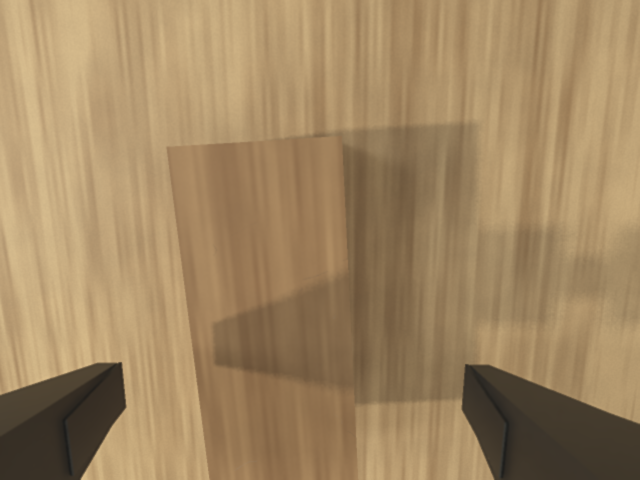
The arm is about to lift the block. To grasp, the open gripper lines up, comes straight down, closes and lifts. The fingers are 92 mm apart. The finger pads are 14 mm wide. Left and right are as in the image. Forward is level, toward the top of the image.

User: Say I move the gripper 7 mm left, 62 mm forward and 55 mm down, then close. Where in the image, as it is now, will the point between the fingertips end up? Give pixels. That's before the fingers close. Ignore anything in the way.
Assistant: [283, 154]

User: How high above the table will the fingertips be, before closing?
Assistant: 17 mm

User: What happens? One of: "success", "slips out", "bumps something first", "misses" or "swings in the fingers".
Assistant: success

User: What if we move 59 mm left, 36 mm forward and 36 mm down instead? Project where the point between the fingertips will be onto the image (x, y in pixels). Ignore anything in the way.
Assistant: [124, 231]

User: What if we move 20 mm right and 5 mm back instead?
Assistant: [368, 400]

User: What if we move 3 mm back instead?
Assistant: [293, 396]

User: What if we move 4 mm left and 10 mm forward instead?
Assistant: [277, 352]

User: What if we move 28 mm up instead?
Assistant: [284, 459]

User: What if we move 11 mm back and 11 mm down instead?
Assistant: [296, 398]
